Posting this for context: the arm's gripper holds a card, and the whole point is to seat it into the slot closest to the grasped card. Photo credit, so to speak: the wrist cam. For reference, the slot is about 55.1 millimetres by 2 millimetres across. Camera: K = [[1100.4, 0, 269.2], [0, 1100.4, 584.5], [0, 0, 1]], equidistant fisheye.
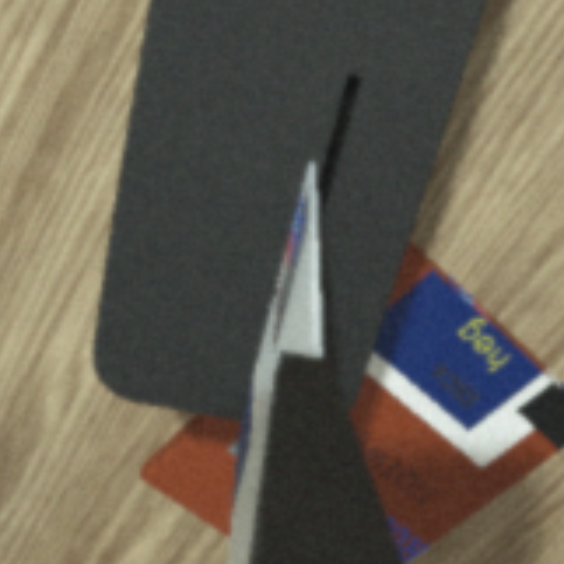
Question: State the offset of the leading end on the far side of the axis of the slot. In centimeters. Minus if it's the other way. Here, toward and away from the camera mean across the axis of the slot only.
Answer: 1.3
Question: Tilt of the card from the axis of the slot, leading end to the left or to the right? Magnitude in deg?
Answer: Right, 1°
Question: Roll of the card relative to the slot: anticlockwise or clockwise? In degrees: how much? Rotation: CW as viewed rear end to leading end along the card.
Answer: 0°
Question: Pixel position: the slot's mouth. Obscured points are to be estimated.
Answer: [310, 238]
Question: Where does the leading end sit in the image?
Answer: [272, 312]
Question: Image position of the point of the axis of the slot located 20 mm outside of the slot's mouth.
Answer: [313, 302]
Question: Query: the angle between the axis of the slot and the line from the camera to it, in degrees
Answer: 27°
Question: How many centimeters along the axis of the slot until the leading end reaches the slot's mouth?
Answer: 0.0 cm
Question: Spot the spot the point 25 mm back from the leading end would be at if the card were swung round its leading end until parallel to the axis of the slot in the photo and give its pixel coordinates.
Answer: [271, 401]
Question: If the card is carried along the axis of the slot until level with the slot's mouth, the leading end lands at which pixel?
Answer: [272, 312]
